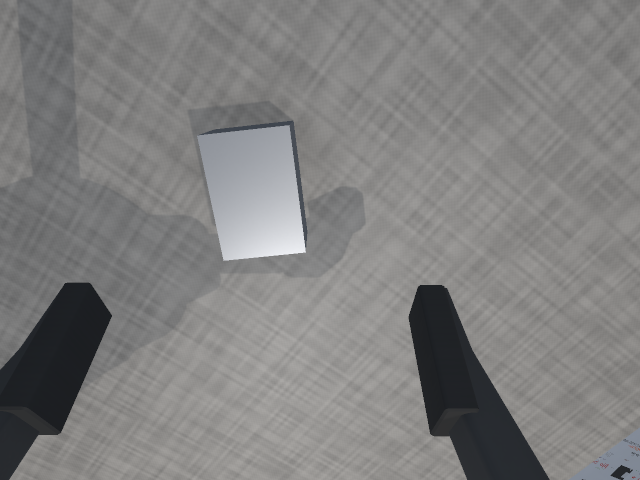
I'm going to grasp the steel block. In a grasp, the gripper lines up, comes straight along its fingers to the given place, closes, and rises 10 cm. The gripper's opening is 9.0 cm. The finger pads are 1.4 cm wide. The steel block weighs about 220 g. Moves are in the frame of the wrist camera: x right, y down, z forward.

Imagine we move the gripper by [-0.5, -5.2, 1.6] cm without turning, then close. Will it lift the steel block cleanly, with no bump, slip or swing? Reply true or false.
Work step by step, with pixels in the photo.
Open fingertips: [115, 135] and [385, 137]
Their height above the table: 1.6 cm
Way in: clear.
The fingers overlap it by 1.1 cm from their tips.
Width at the pads: 3.0 cm
Once gripped, the pads press on it head-on.
Weight: about 220 g
Center of mass: [259, 189]
The pads can hold that.
Answer: true
